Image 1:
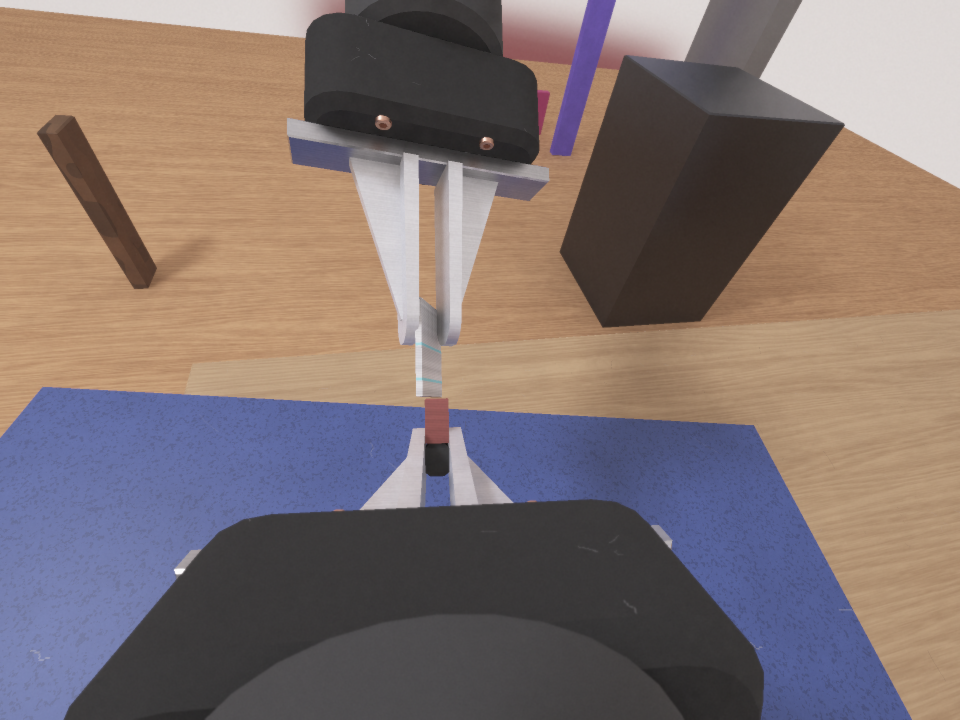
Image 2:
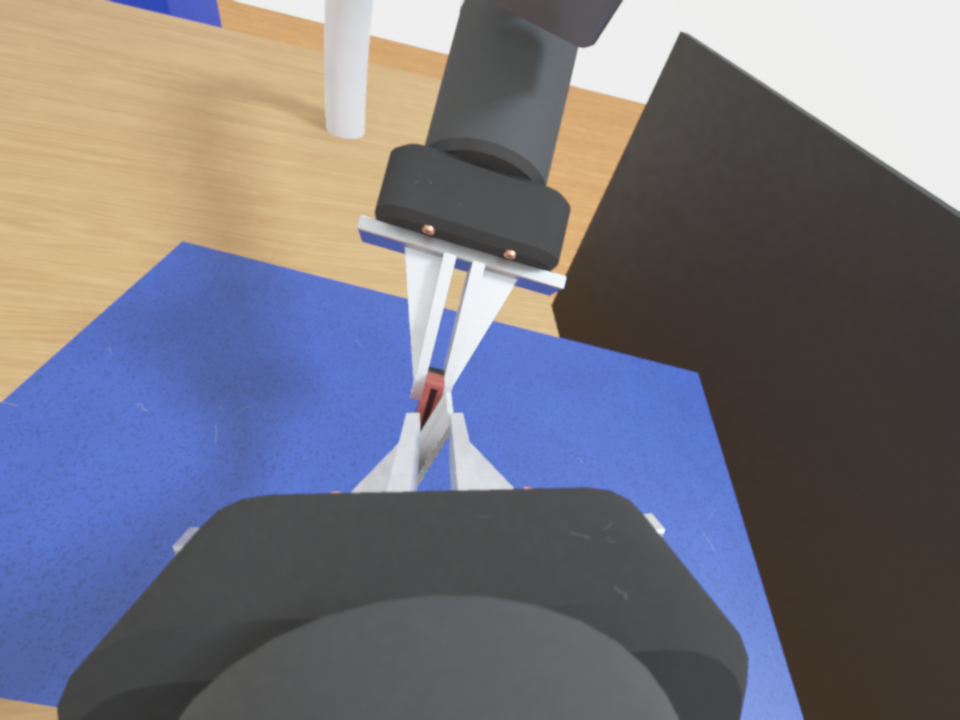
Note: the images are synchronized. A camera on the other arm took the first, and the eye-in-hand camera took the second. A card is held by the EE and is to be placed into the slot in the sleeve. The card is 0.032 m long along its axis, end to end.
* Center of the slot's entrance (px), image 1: [436, 399]
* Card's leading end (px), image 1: [430, 397]
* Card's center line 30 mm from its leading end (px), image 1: [428, 311]
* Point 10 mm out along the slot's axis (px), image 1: [436, 370]
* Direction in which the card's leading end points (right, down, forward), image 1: [0.03, 0.99, -0.10]
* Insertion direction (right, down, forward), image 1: [0.02, 0.99, -0.10]
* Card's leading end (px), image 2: [432, 417]
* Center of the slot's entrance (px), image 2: [426, 419]
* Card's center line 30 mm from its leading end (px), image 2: [432, 454]
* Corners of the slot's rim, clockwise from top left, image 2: [430, 388], [437, 390], [421, 448], [414, 446]
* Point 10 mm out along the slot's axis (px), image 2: [425, 429]
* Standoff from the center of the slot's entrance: 0.8 mm
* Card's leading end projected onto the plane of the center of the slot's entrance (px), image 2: [432, 416]
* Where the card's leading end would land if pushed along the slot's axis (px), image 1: [430, 399]
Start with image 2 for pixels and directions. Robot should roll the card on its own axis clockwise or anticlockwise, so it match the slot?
anticlockwise
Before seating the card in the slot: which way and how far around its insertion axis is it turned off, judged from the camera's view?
clockwise 15.6°
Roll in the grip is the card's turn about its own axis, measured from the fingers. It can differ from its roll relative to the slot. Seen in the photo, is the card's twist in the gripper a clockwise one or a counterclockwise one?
It's a clockwise twist.
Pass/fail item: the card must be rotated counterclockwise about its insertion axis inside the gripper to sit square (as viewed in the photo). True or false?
True
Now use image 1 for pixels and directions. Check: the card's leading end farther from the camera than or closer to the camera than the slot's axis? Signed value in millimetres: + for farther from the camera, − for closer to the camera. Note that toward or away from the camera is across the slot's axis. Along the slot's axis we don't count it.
-1.5
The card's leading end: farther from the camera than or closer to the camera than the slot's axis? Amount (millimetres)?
Closer, 1.5 mm
